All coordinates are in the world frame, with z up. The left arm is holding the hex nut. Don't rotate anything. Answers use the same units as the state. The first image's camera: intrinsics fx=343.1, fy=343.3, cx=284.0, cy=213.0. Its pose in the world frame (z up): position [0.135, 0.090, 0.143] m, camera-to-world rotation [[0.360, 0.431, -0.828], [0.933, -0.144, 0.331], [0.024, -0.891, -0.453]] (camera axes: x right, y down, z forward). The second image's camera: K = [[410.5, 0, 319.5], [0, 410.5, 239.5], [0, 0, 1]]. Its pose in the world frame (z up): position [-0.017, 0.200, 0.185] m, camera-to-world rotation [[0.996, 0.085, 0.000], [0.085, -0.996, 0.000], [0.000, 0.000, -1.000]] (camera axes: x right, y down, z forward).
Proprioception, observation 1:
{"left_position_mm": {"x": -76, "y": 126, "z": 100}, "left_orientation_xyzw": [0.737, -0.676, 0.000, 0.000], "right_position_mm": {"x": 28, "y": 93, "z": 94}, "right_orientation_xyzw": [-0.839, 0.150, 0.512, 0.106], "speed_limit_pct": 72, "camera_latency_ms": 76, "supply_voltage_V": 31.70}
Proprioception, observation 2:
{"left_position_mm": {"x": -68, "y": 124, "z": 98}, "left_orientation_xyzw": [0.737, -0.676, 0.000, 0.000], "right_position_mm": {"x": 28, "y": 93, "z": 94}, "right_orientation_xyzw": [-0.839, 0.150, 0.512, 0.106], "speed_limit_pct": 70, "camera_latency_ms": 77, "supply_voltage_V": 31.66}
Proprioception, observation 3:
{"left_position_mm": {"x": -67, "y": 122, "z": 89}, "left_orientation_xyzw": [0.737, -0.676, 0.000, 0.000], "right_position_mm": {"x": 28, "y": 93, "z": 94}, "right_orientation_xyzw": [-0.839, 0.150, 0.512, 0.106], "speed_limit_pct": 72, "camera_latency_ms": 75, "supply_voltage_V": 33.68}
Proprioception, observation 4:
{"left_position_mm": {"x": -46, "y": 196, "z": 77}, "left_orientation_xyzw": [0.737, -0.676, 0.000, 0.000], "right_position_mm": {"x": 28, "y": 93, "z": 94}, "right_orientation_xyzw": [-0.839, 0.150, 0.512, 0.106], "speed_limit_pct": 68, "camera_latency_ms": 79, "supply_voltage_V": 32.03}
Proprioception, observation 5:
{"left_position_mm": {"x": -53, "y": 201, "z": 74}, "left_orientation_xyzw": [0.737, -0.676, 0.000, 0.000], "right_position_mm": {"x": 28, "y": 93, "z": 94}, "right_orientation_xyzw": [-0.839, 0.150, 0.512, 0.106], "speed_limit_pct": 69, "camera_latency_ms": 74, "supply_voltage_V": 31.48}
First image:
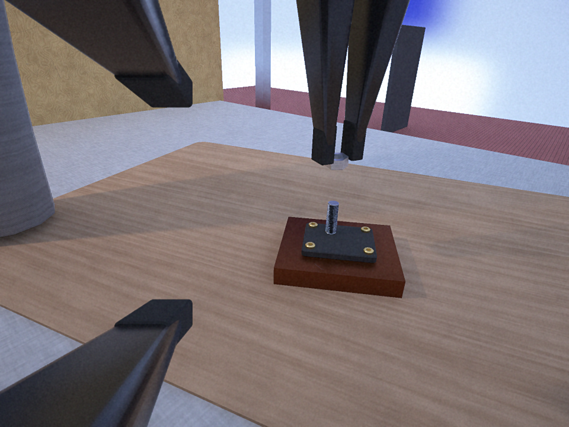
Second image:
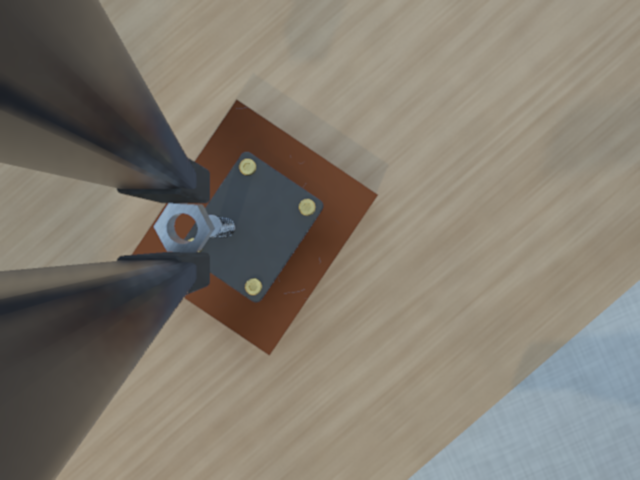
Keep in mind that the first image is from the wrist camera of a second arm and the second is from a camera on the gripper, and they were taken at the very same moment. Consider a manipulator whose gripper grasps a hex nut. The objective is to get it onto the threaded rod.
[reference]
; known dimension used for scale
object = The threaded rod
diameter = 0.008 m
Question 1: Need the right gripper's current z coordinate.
94
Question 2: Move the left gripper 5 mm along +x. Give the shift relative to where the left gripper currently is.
{"x": 5, "y": 0, "z": 0}
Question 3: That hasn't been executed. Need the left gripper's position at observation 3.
{"x": -67, "y": 122, "z": 89}
